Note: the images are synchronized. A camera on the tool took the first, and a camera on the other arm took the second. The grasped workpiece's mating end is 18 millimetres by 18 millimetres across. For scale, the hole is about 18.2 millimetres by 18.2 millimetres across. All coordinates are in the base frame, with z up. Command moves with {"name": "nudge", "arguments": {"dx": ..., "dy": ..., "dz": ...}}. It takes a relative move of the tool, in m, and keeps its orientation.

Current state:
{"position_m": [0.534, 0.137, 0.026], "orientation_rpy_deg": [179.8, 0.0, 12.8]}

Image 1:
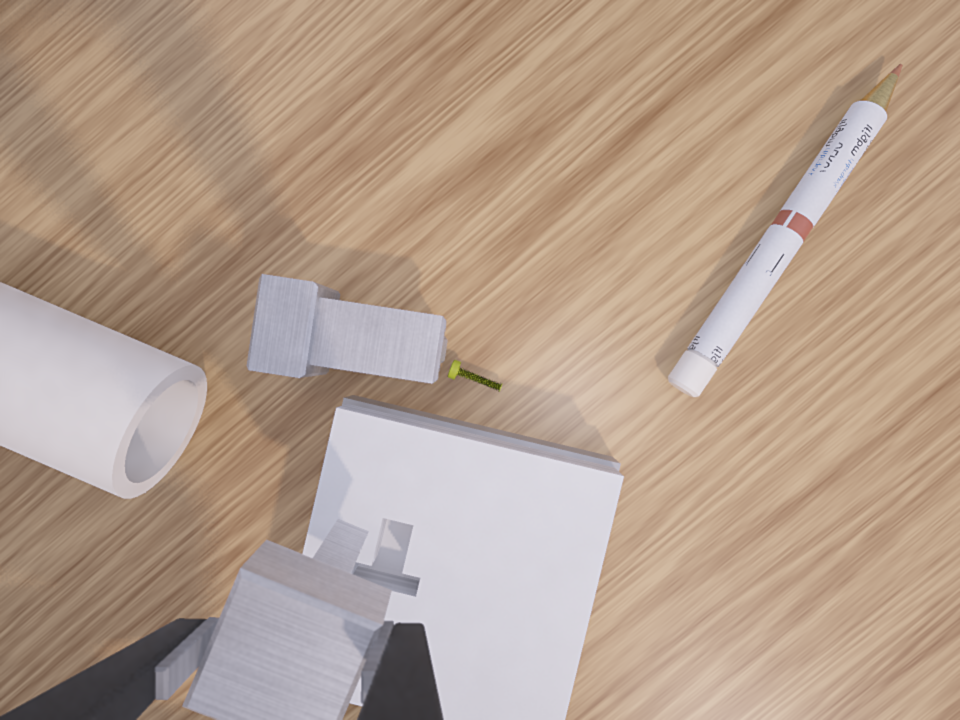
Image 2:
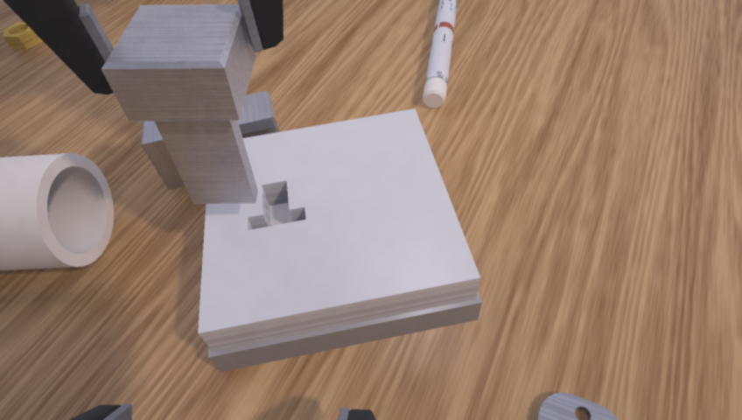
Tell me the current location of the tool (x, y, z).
[0.534, 0.137, 0.026]

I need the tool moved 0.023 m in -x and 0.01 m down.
{"name": "nudge", "arguments": {"dx": -0.023, "dy": 0.000, "dz": -0.010}}
